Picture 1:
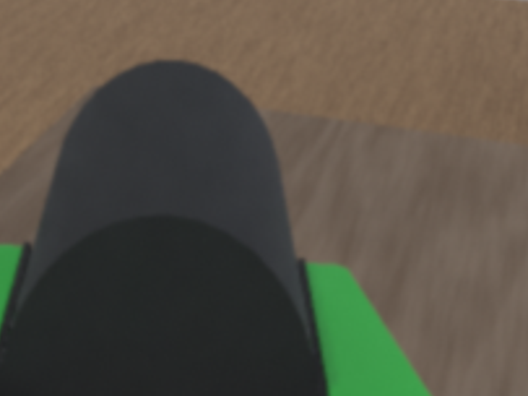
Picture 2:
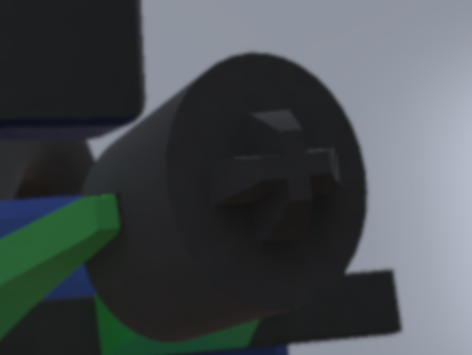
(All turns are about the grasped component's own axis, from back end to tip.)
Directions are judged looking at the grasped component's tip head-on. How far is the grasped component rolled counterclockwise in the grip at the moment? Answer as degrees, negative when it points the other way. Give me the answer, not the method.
2
